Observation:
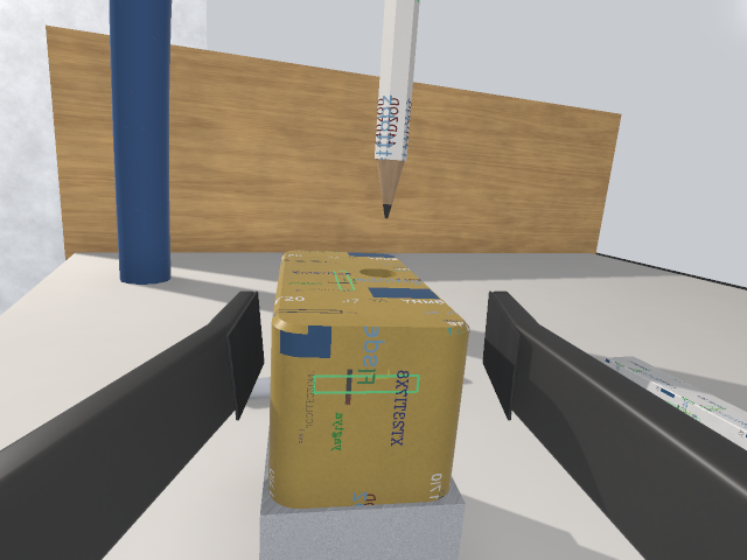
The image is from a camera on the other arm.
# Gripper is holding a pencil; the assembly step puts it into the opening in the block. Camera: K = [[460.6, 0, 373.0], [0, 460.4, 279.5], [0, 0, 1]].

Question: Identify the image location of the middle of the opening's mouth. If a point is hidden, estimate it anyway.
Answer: (378, 272)

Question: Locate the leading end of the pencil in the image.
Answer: (386, 218)

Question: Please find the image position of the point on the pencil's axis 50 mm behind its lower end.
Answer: (399, 41)

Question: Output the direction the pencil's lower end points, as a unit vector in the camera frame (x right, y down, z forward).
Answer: [-0.07, 0.97, 0.23]

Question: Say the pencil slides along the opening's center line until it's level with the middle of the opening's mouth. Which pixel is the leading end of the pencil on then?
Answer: (382, 272)

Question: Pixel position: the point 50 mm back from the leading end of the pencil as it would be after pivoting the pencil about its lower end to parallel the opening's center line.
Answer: (399, 41)

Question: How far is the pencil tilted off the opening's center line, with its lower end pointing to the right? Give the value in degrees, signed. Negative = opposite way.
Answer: 0.2
